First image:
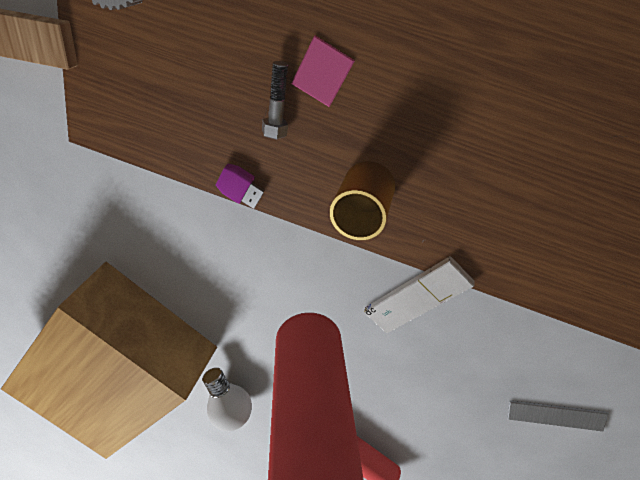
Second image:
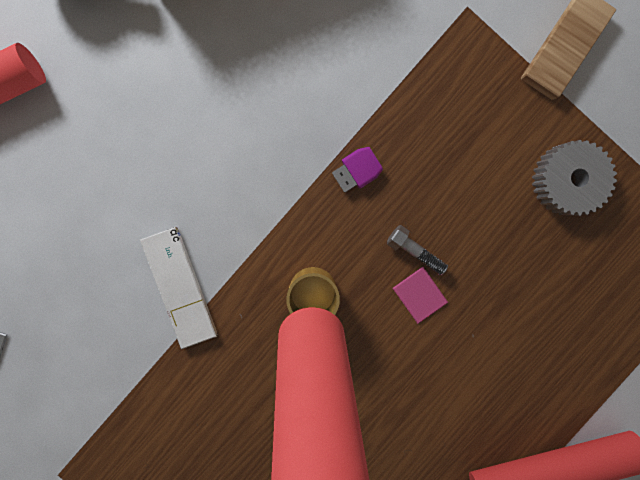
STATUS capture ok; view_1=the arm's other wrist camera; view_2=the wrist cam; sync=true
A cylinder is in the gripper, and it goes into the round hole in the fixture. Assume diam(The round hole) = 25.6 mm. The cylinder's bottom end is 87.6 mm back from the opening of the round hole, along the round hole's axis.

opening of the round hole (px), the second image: (313, 299)

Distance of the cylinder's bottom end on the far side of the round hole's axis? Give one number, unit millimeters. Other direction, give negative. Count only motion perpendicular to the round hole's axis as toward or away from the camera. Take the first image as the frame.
1.2
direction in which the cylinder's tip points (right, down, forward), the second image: [-0.05, -0.40, 0.92]

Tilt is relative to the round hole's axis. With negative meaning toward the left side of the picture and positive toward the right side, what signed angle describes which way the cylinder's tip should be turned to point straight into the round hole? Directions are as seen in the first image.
+14°
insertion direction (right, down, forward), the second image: [-0.02, -0.05, 1.00]
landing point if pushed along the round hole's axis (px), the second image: (311, 297)
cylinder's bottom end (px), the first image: (308, 340)
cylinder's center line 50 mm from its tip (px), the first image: (314, 449)
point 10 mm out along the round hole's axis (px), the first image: (353, 226)
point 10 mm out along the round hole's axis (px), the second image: (313, 302)
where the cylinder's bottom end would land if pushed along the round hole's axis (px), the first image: (356, 217)
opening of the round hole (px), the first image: (357, 216)
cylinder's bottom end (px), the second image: (311, 336)
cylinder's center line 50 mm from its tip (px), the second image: (318, 443)

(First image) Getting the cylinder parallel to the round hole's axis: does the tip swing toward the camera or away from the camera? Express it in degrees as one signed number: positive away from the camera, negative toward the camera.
-16
